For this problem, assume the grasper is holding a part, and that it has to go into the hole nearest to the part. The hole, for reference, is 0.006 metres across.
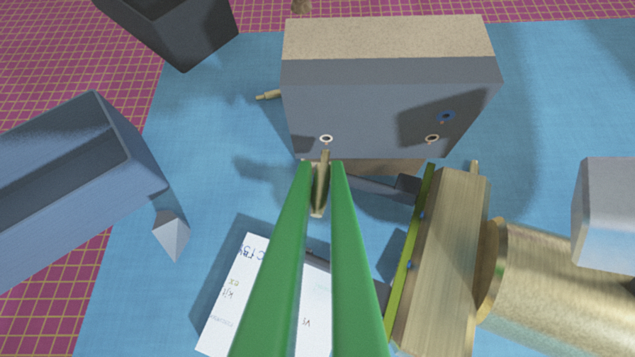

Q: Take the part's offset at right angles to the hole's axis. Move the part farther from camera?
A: Yes
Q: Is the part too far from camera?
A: No
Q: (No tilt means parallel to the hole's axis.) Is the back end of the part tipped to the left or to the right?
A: left
